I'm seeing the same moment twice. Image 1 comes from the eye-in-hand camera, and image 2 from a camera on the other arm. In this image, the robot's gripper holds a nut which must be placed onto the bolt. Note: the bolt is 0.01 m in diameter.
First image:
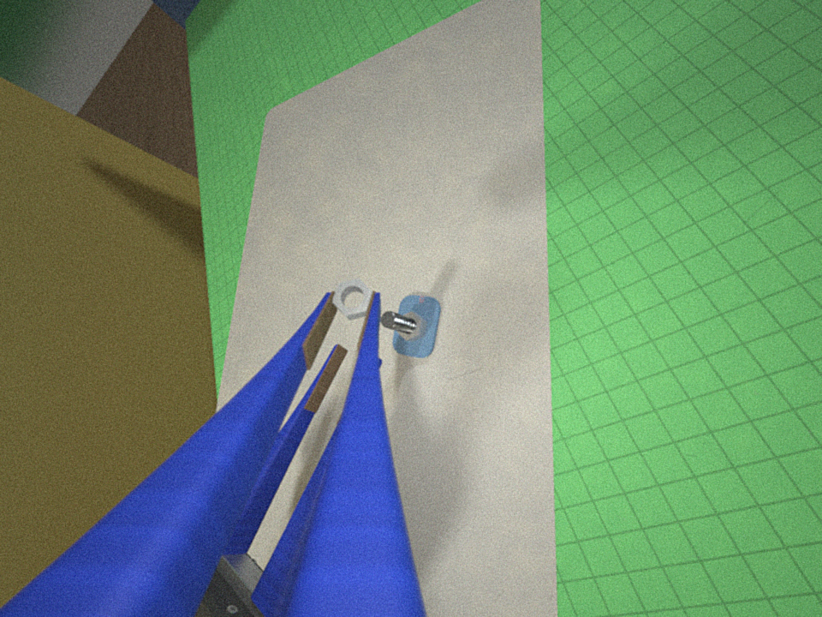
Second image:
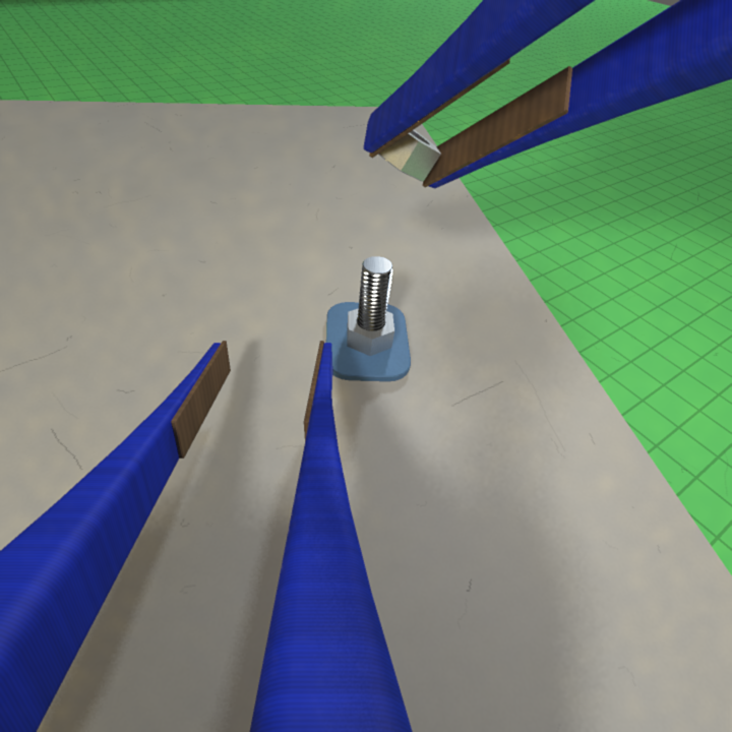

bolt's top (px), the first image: [387, 319]
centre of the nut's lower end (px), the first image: [355, 302]
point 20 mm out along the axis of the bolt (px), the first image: [365, 312]
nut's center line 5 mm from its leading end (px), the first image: [353, 299]
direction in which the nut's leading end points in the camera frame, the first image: [0.00, 0.28, 0.96]
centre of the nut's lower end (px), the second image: [396, 162]
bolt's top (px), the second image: [377, 264]
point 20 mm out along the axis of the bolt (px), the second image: [384, 206]
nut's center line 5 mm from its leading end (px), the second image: [406, 145]
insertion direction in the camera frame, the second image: [-0.08, 0.69, 0.72]
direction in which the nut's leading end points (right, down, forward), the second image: [-0.52, 0.70, 0.49]
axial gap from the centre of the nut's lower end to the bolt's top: 32 mm
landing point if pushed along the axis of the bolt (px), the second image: [384, 259]
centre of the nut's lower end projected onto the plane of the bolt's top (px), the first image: [391, 314]
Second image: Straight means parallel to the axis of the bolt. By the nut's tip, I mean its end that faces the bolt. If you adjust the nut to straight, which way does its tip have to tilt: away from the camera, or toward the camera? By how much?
Away from the camera, 13 degrees
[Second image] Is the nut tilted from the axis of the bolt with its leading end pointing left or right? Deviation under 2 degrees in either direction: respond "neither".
left
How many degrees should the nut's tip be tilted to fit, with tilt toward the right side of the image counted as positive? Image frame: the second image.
26°
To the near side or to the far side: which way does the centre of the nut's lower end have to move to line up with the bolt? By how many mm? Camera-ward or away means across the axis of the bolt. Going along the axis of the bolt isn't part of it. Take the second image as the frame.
near side, 3 mm
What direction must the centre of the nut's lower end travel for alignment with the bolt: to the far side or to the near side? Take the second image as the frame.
near side
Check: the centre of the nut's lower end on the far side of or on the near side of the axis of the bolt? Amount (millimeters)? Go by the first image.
near side, 2 mm
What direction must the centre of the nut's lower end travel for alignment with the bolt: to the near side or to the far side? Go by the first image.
far side
